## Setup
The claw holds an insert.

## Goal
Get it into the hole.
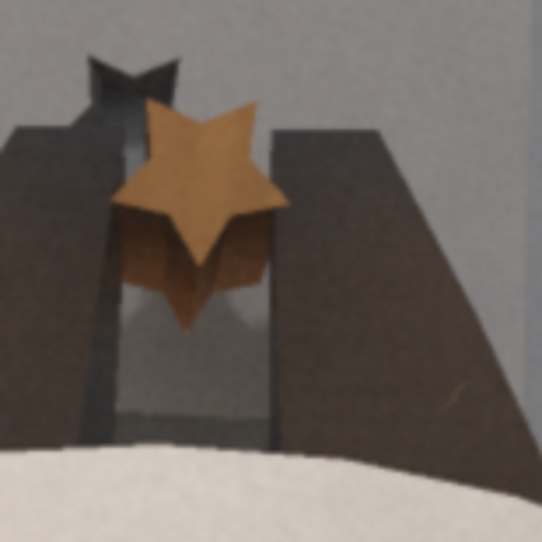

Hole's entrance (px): [130, 119]
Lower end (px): [187, 259]
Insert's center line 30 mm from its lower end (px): [199, 178]
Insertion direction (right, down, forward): [0.05, 0.14, 0.99]
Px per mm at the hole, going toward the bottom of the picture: 12.5
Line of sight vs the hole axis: 10°
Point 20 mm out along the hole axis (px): [107, 76]

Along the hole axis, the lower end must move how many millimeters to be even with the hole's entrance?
Unclear when looking along the axis: probably 0 to 11 mm. A side view would help.
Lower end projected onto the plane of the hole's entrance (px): [193, 267]
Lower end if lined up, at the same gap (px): [122, 103]

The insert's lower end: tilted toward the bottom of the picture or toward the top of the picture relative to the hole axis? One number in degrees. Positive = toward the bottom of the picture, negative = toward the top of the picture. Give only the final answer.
5

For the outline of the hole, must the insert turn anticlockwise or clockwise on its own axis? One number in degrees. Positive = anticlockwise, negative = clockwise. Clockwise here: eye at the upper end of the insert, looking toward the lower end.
-2

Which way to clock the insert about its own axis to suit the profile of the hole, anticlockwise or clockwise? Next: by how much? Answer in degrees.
Clockwise, 2°

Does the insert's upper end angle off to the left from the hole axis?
No

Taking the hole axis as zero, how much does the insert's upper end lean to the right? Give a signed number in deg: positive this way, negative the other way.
5

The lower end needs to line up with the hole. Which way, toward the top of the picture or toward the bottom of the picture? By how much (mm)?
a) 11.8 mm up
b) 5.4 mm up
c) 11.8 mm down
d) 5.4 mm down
a

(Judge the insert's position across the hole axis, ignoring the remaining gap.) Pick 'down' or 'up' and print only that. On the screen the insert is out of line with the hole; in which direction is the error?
down
